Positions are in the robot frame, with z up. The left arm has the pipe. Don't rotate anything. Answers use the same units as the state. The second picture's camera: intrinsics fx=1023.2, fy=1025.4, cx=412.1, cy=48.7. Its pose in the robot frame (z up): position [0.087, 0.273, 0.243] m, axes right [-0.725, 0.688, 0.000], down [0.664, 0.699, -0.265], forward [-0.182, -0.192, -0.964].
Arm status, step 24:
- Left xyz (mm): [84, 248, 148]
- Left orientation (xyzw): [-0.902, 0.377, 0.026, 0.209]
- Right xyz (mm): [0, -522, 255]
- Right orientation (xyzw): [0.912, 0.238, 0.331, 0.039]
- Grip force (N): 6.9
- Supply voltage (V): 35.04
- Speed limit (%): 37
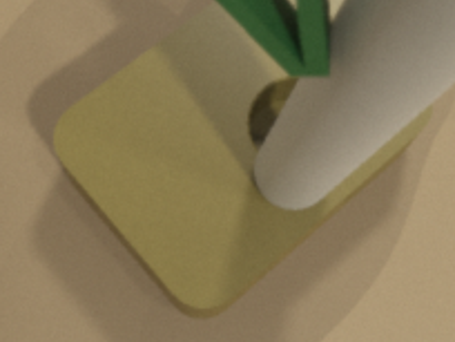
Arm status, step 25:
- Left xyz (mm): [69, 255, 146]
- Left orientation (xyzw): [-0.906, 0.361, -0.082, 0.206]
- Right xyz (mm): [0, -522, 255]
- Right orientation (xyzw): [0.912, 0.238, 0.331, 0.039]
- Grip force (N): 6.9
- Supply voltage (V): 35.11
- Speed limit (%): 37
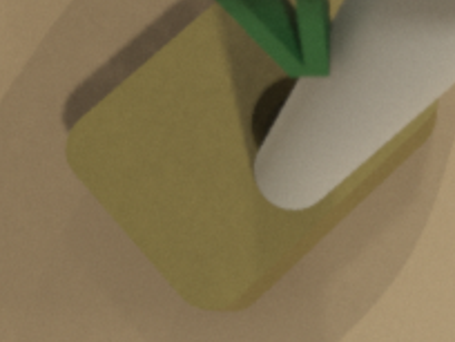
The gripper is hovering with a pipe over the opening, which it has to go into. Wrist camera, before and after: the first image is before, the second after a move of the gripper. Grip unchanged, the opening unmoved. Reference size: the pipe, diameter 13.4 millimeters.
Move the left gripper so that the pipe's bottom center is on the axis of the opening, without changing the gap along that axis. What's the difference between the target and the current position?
[-6, -6, 0]

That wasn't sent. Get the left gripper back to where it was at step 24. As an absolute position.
[84, 248, 148]
